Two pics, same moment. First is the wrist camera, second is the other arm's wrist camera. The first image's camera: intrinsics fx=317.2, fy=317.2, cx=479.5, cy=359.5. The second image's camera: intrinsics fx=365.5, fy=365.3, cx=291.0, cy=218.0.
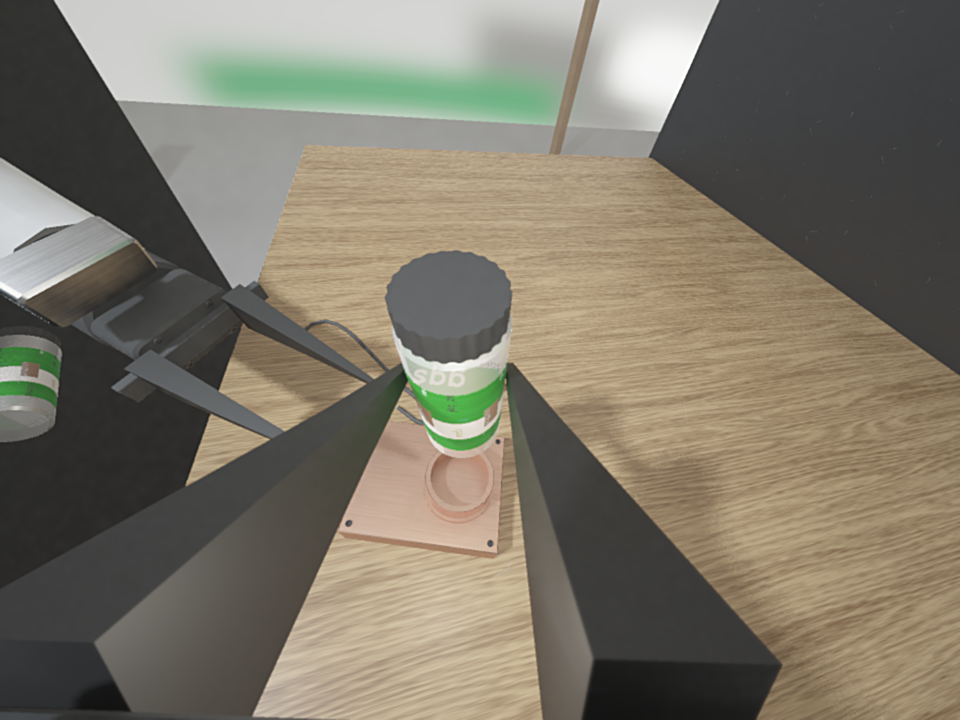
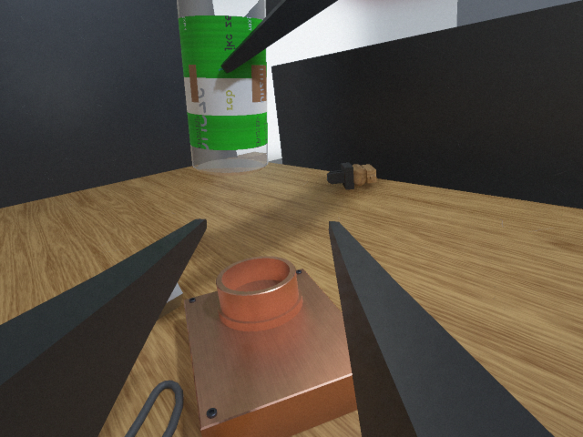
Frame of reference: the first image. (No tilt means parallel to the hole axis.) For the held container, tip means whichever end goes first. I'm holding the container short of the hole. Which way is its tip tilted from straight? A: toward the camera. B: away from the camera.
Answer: B
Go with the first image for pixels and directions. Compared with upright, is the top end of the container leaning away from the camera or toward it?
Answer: toward
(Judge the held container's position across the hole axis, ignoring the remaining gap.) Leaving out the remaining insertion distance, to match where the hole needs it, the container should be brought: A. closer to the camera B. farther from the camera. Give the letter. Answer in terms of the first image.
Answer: A
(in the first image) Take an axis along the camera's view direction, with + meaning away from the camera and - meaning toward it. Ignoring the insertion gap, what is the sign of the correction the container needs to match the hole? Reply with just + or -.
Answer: -
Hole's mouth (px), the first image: [460, 475]
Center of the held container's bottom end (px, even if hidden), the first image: [463, 423]
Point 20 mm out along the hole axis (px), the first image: [461, 464]
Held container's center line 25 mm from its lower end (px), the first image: [460, 402]
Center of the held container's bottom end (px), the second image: [230, 166]
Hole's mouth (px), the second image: [255, 273]
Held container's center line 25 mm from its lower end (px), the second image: [228, 118]
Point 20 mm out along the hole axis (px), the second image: [251, 243]
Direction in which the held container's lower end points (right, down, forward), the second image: [-0.01, 0.92, 0.38]
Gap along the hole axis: 67 mm
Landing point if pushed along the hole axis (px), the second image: [249, 277]
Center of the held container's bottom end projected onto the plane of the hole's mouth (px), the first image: [457, 468]
